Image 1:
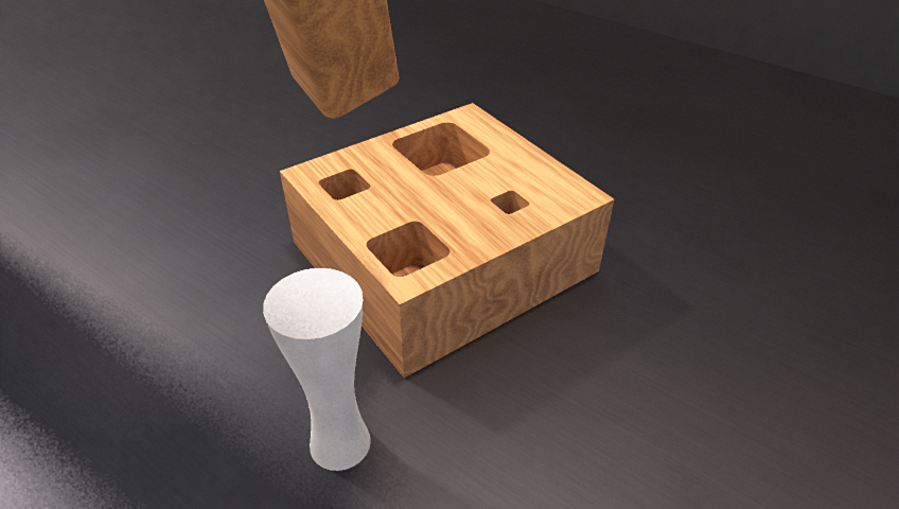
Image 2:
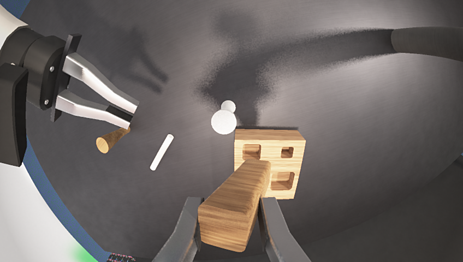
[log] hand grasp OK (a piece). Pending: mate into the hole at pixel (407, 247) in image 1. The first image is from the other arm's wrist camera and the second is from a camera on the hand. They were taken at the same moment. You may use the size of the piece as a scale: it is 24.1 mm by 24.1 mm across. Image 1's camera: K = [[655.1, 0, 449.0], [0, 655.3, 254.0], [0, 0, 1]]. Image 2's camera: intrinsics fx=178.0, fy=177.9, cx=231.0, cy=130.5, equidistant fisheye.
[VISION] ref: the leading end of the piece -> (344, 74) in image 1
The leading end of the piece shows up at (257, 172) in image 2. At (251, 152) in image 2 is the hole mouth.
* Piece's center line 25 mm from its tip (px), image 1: (325, 3)
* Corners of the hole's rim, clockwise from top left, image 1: (362, 242), (417, 218), (454, 253), (397, 280)
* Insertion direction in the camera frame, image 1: [-0.01, 0.74, 0.67]
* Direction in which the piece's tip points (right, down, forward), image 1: [0.04, 0.45, 0.89]
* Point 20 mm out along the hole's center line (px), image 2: (252, 160)
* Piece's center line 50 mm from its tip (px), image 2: (243, 196)
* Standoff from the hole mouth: 73 mm
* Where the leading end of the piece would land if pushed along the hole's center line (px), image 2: (252, 140)
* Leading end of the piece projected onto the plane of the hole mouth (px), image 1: (365, 265)
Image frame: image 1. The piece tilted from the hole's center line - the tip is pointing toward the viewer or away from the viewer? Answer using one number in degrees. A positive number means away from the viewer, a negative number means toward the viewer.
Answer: 20.7
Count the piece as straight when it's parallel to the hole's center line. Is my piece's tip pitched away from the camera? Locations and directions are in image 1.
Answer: Yes.
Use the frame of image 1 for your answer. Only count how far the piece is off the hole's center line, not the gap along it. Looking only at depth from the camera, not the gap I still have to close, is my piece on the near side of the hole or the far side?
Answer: It's on the near side.
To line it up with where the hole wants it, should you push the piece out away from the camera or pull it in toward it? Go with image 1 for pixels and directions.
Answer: Push out
